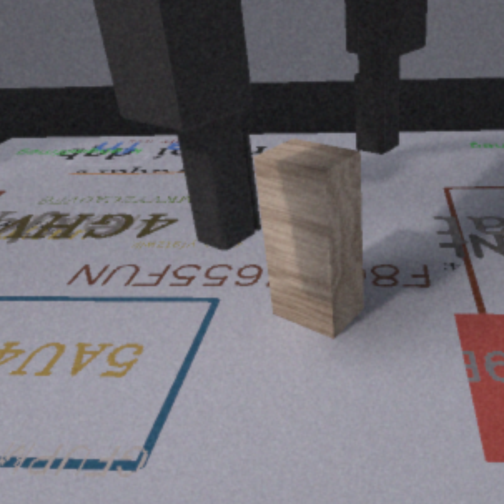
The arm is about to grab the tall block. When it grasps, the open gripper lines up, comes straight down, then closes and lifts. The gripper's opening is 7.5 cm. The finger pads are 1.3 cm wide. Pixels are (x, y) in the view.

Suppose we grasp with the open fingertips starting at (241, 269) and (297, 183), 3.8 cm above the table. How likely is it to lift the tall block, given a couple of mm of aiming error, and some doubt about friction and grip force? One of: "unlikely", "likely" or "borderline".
unlikely
